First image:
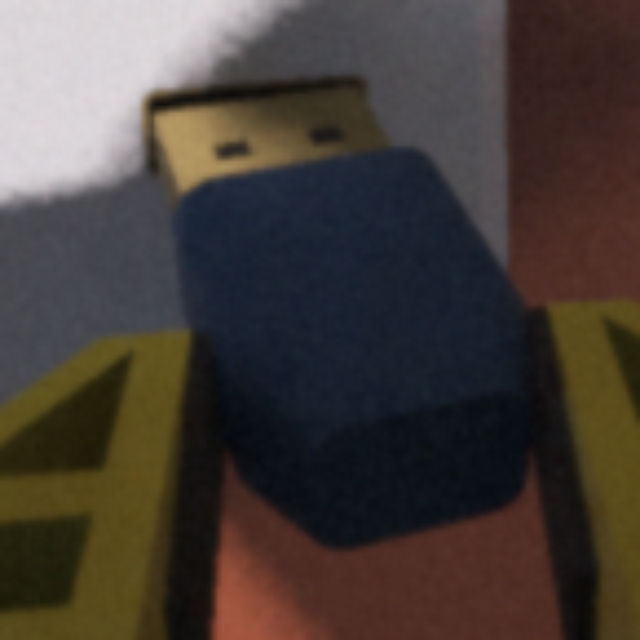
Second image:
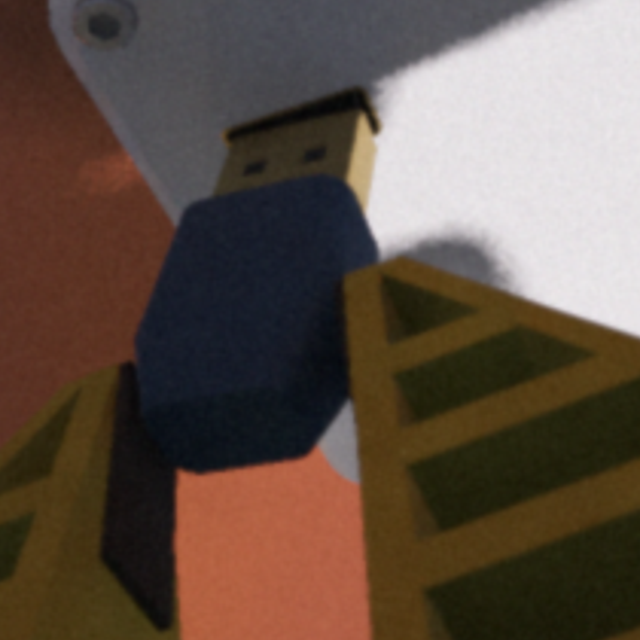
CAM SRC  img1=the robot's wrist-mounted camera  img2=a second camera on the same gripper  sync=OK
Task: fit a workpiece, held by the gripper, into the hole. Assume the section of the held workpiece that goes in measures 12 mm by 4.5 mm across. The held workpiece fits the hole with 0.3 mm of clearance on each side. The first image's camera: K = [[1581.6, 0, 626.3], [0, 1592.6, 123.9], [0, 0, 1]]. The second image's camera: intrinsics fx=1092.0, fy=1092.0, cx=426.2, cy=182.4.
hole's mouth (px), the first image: (258, 127)
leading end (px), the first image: (259, 130)
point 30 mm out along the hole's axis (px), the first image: (298, 390)
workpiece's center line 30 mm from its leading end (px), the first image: (410, 445)
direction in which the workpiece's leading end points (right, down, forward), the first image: [-0.41, -0.46, 0.79]
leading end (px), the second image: (304, 143)
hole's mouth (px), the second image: (303, 132)
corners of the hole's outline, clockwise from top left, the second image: (223, 132), (361, 87), (381, 131), (247, 174)
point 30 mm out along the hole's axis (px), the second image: (319, 409)
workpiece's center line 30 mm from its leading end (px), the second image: (235, 410)
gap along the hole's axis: 1.3 mm
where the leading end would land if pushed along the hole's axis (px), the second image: (304, 134)
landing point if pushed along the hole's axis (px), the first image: (258, 122)
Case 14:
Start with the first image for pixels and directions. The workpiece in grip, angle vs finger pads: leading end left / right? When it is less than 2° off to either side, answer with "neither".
left
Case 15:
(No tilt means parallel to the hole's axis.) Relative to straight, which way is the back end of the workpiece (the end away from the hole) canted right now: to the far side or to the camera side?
Far side
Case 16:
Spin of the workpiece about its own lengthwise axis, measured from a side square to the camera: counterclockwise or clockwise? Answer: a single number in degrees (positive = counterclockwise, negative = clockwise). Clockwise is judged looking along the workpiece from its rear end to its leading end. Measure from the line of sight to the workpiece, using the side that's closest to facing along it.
-19
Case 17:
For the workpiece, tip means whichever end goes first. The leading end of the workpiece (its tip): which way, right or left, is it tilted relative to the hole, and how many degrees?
Left, 8°
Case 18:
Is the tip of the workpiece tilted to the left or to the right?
The tip is tilted to the left.
